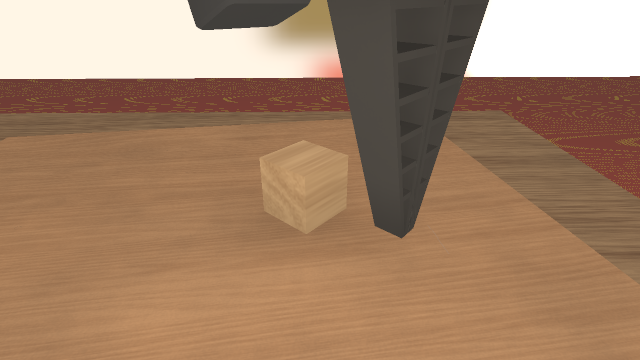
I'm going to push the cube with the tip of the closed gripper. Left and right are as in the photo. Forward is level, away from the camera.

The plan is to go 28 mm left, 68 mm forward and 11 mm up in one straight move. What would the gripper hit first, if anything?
The cube
